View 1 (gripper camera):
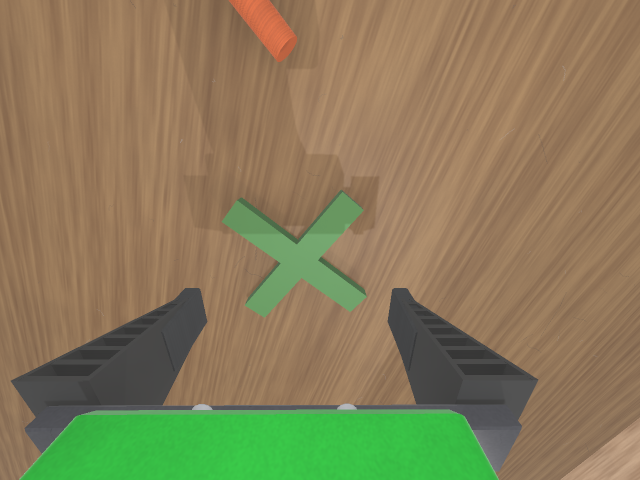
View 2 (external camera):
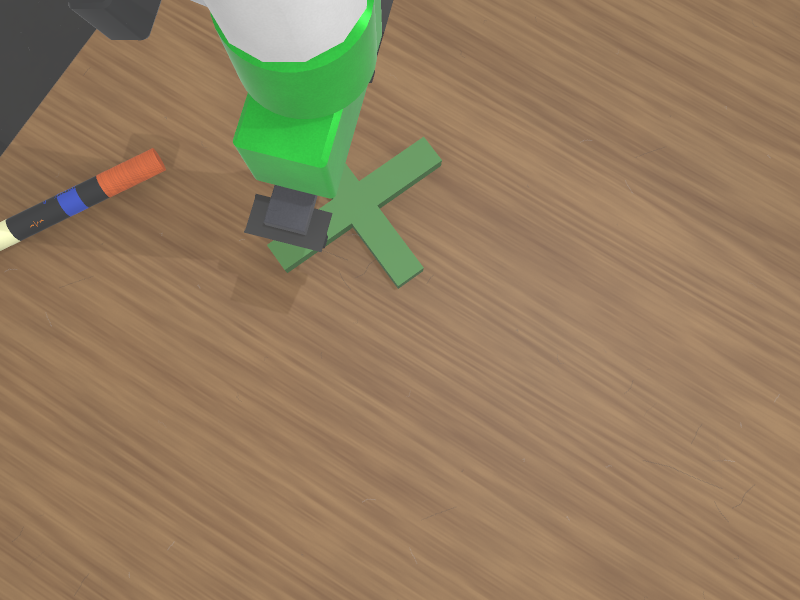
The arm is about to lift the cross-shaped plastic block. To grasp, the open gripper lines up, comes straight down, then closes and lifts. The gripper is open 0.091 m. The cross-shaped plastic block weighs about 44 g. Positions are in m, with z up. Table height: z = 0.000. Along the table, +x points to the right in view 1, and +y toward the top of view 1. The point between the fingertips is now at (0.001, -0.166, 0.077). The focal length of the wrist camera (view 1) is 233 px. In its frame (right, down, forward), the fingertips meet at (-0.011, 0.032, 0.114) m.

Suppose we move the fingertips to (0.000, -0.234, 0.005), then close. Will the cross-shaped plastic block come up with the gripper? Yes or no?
No

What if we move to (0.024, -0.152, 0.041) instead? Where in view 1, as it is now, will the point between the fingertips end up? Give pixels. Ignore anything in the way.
(339, 249)

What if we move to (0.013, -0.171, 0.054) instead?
(320, 288)

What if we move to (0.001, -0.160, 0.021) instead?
(303, 247)

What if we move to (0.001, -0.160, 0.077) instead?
(296, 295)
